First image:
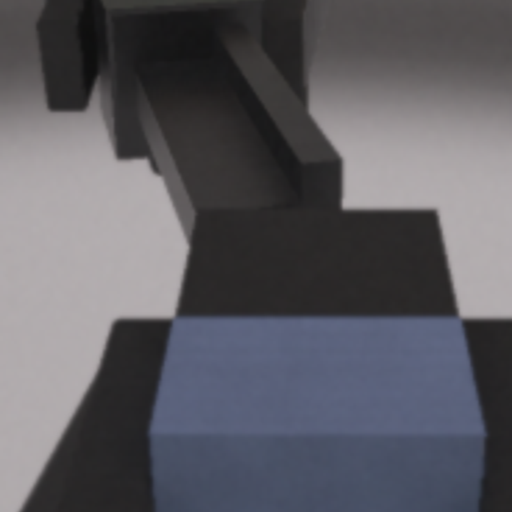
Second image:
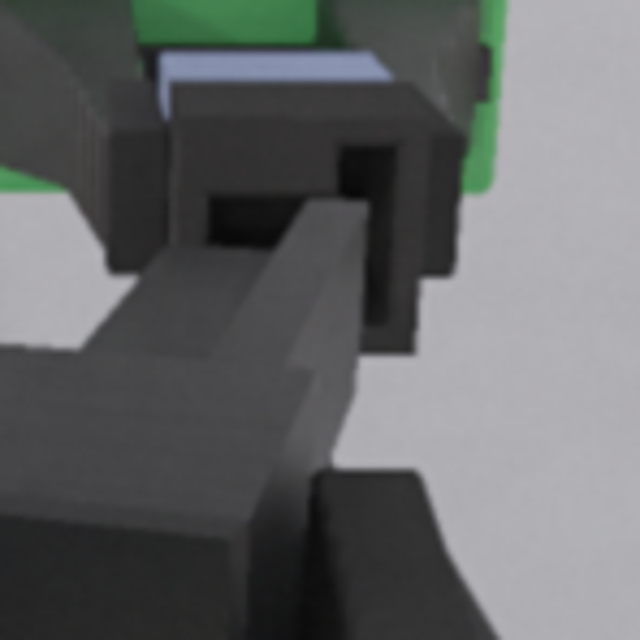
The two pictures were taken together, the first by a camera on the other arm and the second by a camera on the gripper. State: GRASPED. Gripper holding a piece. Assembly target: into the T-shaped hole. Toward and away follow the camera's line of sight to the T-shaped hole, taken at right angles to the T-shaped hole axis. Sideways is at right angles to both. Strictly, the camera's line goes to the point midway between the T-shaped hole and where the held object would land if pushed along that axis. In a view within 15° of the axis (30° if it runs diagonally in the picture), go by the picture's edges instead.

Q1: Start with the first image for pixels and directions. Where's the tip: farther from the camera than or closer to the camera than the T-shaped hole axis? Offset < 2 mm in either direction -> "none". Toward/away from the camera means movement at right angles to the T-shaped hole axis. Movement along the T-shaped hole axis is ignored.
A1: none
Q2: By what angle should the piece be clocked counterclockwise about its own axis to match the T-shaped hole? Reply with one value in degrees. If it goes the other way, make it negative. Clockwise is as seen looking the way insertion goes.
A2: 0.0
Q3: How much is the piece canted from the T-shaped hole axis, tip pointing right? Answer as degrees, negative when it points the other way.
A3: 14.7
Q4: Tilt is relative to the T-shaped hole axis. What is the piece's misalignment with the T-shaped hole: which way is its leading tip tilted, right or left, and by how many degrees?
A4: Right, 14.7 degrees
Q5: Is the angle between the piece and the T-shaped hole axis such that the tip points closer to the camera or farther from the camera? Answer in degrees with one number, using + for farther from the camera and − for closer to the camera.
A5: 0.0
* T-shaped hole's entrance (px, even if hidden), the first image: [317, 314]
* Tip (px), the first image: [270, 235]
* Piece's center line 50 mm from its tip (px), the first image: [211, 122]
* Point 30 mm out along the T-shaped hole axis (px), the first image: [317, 222]
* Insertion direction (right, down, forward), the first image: [0.00, 0.44, -0.90]
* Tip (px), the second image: [262, 291]
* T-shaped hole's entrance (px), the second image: [300, 238]
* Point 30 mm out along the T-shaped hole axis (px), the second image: [330, 303]
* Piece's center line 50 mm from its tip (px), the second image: [173, 437]
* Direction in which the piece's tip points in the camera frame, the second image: [0.28, -0.31, 0.91]
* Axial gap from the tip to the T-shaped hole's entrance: 24 mm
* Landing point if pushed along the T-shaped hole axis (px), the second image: [244, 241]
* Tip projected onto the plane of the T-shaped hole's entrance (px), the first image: [265, 311]
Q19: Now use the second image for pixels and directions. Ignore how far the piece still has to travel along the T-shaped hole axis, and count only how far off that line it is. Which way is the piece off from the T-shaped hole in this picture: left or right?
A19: left
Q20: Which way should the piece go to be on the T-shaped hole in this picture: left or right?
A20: right
